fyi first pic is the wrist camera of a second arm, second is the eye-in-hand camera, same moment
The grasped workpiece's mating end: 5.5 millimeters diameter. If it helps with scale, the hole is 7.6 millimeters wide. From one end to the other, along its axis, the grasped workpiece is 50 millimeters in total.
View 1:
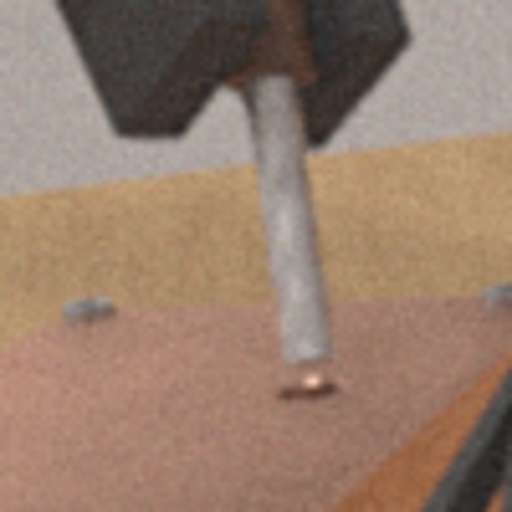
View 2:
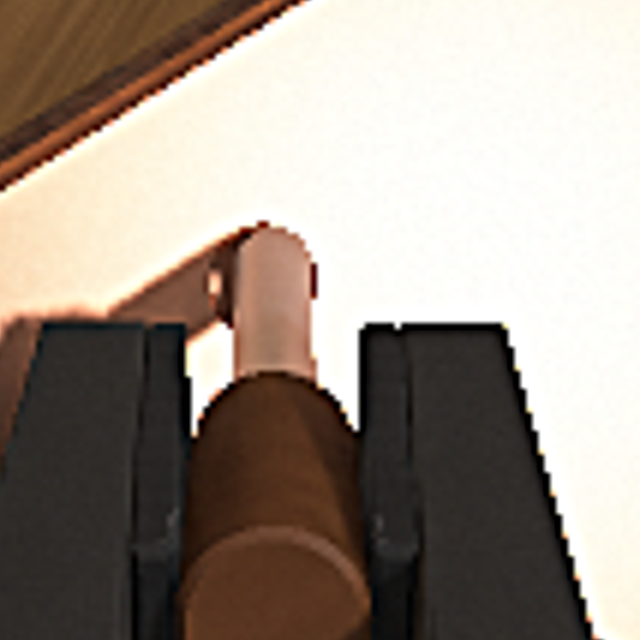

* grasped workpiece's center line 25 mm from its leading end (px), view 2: (273, 406)
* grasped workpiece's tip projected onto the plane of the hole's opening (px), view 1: (315, 390)
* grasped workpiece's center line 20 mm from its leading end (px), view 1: (284, 179)
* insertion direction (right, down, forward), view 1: [0.09, 0.95, 0.29]
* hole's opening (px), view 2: (262, 281)
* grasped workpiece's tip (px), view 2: (273, 261)

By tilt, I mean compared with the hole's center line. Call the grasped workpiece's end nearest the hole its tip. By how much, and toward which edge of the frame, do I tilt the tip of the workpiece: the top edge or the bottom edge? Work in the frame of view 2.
20° toward the bottom edge

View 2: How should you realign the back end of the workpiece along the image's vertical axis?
Tilt it up
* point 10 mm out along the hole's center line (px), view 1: (294, 297)

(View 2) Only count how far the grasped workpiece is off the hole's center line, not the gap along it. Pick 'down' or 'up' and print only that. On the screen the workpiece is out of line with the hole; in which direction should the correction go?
down

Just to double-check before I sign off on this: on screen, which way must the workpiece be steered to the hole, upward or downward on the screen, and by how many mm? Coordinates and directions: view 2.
Downward, 1 mm
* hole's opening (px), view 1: (308, 388)
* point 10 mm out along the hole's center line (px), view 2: (296, 282)

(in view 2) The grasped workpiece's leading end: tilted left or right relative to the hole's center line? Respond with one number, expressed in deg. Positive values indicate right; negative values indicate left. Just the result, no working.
13

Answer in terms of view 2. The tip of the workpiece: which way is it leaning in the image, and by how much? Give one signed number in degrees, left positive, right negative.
-13°
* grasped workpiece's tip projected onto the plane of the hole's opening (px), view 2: (263, 261)
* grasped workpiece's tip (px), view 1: (311, 362)
